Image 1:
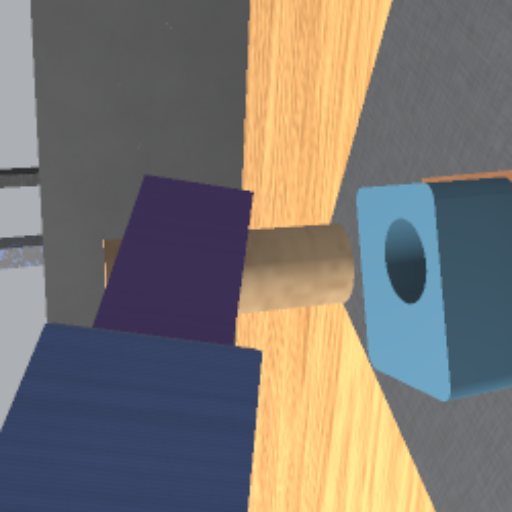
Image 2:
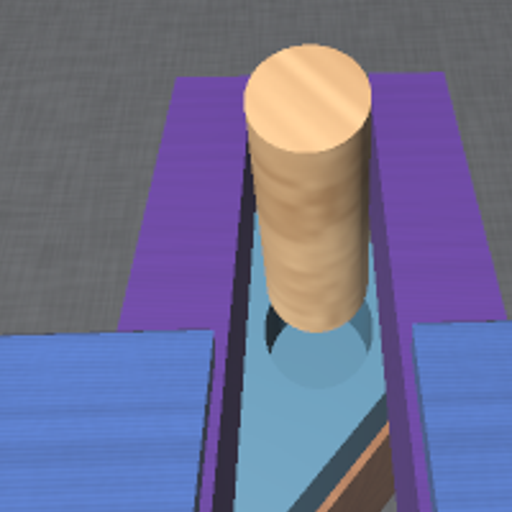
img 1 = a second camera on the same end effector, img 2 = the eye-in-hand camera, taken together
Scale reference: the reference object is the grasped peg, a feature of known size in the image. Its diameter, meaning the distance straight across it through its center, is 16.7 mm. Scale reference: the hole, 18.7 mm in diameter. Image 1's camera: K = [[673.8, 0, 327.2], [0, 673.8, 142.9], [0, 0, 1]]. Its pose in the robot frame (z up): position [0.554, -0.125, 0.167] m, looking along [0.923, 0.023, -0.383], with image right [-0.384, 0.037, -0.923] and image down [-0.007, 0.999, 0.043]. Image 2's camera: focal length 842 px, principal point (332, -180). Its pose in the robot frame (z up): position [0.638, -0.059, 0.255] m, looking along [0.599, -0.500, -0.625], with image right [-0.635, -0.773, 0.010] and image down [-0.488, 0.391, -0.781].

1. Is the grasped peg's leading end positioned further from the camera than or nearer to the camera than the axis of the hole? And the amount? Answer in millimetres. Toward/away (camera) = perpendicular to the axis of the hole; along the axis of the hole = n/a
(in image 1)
further, 1.3 mm
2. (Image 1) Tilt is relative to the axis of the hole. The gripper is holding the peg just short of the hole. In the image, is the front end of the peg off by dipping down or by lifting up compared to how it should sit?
down
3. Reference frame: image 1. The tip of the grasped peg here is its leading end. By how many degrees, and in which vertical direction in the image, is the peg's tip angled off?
2° down
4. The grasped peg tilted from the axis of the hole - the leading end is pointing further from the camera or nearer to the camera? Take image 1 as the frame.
nearer
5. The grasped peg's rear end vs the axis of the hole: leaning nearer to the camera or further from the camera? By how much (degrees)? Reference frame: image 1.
further, 3 degrees
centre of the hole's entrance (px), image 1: (404, 260)
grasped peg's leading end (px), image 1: (339, 262)
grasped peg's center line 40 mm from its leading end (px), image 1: (146, 280)
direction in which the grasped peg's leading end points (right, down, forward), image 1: [0.94, -0.03, 0.33]
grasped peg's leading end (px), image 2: (317, 277)
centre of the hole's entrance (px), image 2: (318, 326)
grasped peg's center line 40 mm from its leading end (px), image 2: (309, 130)
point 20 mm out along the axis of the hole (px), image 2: (318, 275)
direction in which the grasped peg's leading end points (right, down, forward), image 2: [0.02, 0.81, 0.58]
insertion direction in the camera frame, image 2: [-0.01, 0.78, 0.62]
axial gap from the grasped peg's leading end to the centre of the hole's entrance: 14.8 mm
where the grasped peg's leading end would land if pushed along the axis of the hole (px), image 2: (317, 315)
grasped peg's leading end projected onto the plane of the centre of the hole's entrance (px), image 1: (400, 255)
